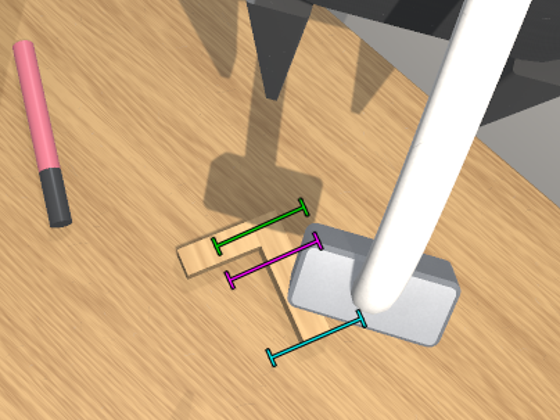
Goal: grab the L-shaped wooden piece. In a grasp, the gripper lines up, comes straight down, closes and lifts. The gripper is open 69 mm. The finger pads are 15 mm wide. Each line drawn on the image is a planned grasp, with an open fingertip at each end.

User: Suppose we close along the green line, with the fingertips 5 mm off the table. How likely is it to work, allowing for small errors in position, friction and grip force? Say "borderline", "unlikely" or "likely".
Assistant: unlikely
